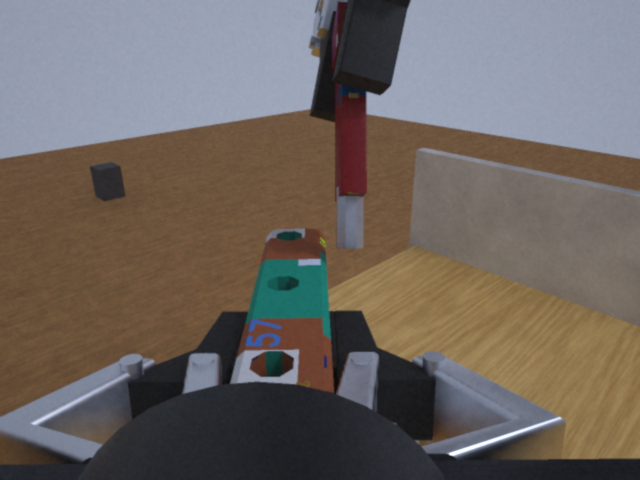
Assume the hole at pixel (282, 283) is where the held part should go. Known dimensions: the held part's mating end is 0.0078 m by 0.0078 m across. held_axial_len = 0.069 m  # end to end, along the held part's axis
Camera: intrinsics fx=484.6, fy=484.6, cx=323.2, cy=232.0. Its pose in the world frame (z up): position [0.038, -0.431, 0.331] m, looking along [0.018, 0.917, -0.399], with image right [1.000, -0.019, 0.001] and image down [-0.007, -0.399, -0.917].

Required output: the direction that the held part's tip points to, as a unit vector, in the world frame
[-0.01, -0.45, -0.89]
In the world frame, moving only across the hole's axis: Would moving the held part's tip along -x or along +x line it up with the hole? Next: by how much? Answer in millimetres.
-x, 19 mm
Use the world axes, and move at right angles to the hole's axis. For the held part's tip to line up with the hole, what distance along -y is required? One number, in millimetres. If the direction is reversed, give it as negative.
15
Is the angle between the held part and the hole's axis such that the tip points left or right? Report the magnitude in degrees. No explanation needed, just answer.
left, 1 degree
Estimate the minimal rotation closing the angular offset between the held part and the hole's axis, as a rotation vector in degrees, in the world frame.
[24, -1, 0]
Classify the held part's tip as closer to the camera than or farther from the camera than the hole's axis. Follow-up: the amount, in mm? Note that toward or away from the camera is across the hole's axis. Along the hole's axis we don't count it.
farther, 15 mm
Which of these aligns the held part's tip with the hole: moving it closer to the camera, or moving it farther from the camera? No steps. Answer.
closer
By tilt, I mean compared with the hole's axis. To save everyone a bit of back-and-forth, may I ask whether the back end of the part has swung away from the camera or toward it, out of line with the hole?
Away
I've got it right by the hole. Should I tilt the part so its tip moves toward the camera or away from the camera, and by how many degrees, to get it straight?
Tip away from the camera, 24°
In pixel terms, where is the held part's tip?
(349, 248)
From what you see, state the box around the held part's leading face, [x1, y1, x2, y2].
[337, 248, 362, 248]
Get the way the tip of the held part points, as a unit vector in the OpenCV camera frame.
[0.00, 1.00, -0.05]
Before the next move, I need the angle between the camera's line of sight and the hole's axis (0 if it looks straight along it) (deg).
64 degrees
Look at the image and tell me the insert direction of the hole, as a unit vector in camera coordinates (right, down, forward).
[0.01, 0.94, 0.35]
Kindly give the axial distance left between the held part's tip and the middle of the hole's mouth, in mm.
4 mm
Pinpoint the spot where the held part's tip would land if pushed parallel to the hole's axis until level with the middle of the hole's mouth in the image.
(349, 259)
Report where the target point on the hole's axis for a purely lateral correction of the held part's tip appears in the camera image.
(282, 271)
